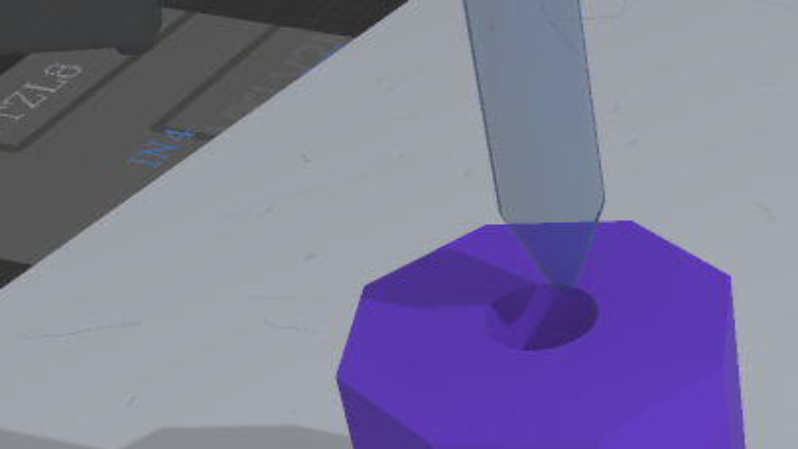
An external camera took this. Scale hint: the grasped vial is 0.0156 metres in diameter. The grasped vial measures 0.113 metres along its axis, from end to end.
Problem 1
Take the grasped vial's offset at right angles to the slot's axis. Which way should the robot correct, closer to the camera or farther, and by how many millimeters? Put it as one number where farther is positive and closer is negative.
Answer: -3 mm

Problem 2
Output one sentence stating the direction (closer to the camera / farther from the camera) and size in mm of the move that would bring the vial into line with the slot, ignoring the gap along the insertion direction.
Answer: Move it 3 mm closer to the camera.

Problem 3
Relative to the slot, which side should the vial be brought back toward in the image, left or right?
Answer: Left

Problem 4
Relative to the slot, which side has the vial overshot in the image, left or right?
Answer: Right

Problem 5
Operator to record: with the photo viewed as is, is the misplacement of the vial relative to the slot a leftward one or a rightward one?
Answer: Rightward
